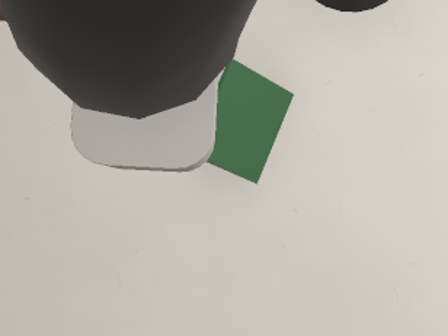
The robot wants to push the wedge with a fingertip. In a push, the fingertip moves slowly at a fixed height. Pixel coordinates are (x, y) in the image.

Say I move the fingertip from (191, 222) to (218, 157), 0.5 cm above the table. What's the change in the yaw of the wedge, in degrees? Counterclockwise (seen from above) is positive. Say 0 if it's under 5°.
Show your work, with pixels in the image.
In the image, it goes mostly up.
The center of mass is at (233, 118).
The push's line passes through the center of mass.
Pushing up, through the center of mass, slides it with almost no turn.
Answer: 0
